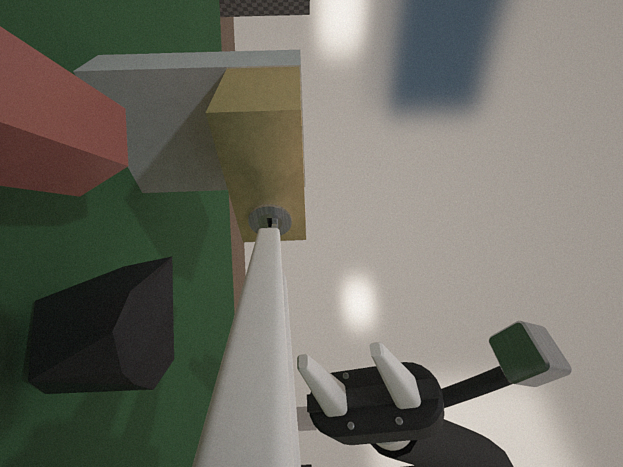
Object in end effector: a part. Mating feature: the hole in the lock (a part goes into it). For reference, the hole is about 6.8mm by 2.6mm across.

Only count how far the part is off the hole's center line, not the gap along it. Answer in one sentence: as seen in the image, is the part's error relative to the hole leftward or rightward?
Its error is rightward.
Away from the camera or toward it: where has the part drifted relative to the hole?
Toward it
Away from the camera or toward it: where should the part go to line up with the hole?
Away from it
